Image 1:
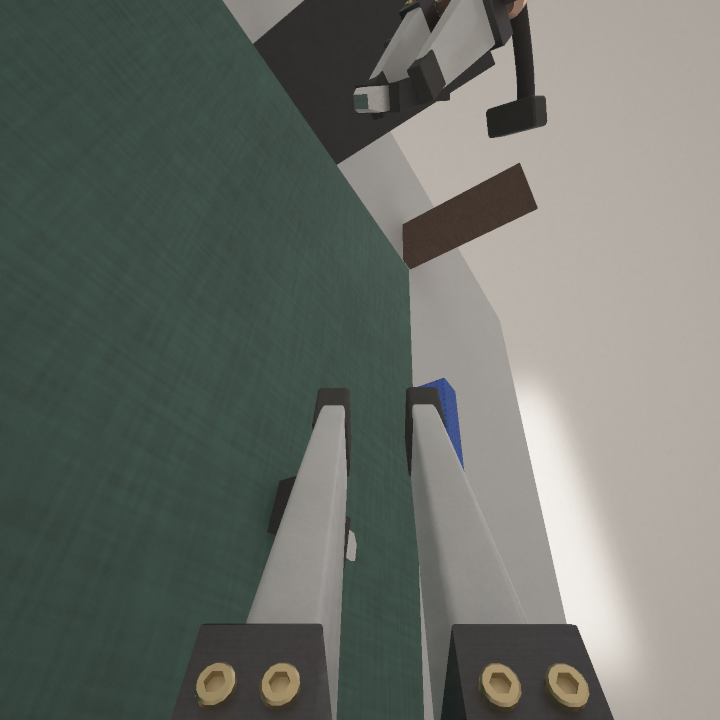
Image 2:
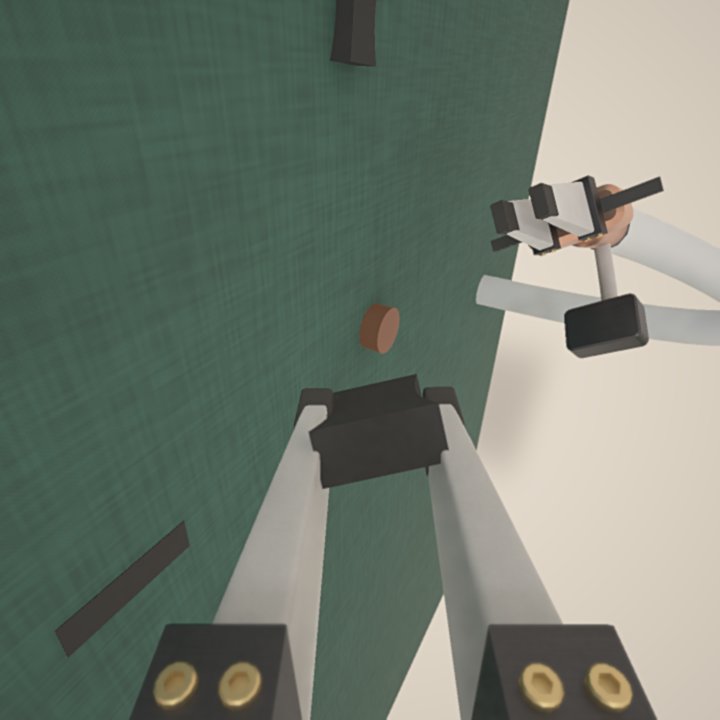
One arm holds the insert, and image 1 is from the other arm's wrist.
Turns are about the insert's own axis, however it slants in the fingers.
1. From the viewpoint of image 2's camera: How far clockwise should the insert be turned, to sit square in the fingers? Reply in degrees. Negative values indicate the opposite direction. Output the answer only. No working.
12
